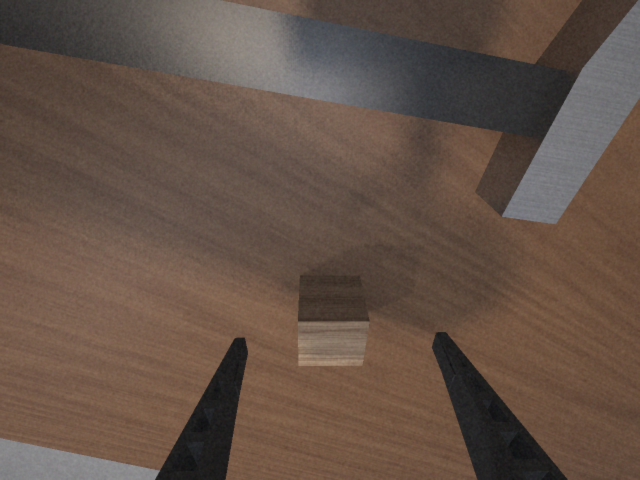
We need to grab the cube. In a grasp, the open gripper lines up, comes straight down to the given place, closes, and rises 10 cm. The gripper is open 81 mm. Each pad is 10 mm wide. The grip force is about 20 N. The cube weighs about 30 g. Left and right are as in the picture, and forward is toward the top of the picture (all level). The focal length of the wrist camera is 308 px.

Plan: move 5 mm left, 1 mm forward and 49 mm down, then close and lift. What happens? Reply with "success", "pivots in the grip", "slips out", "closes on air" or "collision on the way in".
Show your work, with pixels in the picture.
Open fingertips: (252, 272) and (396, 268)
Their height above the table: 9 mm
Way in: clear.
Between the pads: nothing. They close 5 mm to the side of it.
Answer: closes on air

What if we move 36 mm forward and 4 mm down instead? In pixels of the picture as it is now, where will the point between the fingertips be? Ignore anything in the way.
(343, 270)
